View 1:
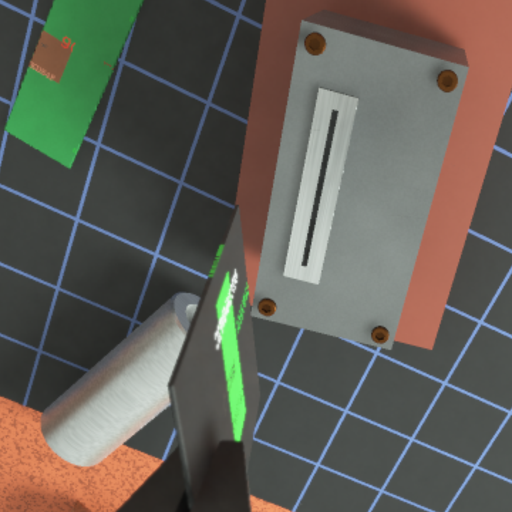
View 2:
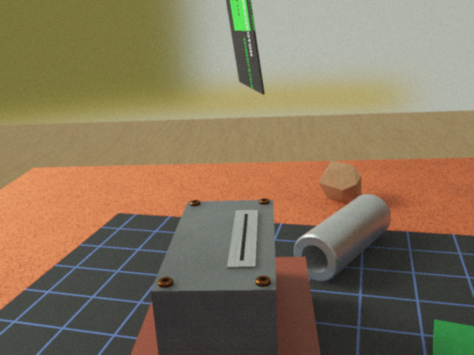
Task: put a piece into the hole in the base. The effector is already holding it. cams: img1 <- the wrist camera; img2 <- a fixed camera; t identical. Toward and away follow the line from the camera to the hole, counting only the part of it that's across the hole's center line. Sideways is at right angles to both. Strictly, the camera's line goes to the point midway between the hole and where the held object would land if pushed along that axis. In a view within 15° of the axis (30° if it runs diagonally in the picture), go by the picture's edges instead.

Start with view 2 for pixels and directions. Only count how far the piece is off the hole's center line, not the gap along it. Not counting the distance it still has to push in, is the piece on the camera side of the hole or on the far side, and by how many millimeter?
On the far side, 11 mm.

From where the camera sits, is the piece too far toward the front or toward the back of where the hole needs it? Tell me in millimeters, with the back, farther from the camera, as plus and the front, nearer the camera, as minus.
+11 mm

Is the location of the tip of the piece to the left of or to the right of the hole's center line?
Right

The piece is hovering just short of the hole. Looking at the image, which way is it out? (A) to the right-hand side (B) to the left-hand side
A

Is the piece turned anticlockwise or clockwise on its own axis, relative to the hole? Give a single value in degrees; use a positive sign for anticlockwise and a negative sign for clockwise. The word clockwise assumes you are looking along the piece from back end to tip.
14

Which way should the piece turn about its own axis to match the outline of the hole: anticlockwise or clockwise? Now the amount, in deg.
14° clockwise

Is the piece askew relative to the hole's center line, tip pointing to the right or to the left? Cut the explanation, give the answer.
Right

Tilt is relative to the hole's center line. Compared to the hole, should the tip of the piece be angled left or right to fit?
Left.
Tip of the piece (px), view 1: (248, 306)
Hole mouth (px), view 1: (318, 192)
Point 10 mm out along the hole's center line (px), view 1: (314, 200)
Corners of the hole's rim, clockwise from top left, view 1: (332, 110), (338, 112), (306, 266), (301, 264)
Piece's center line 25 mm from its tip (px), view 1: (237, 351)
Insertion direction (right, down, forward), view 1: [0.03, -0.47, 0.88]
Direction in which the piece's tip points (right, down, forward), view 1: [-0.08, -0.49, 0.87]
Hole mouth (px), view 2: (244, 234)
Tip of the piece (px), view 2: (250, 87)
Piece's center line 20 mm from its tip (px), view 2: (244, 46)
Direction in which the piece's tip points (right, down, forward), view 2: [0.16, 0.93, 0.32]
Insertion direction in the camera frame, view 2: [0.05, 0.94, 0.32]
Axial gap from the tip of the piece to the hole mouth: 74 mm
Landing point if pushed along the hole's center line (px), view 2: (256, 225)
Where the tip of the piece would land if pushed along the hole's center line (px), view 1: (295, 219)

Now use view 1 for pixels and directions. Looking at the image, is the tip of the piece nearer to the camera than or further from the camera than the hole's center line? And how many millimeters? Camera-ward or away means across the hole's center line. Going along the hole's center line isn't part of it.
13 mm further

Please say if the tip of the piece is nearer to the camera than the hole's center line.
No
